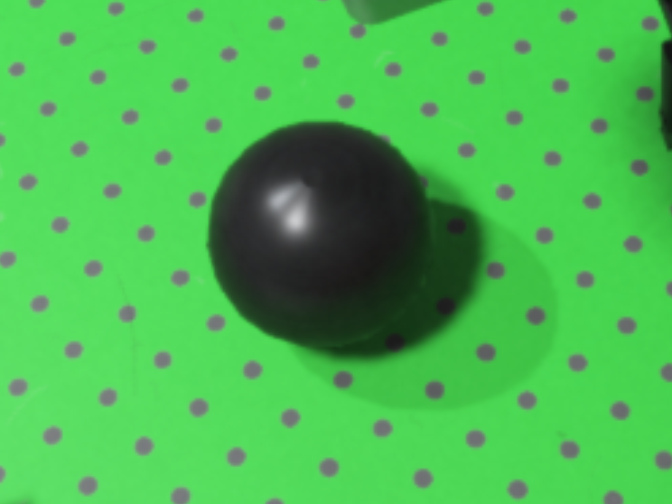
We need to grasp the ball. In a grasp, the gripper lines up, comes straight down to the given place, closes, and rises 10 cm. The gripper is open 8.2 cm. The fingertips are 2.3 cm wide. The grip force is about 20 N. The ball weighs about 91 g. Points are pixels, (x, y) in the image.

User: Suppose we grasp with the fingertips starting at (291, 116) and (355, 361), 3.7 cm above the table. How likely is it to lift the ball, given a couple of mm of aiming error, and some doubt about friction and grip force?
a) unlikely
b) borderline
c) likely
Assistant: c
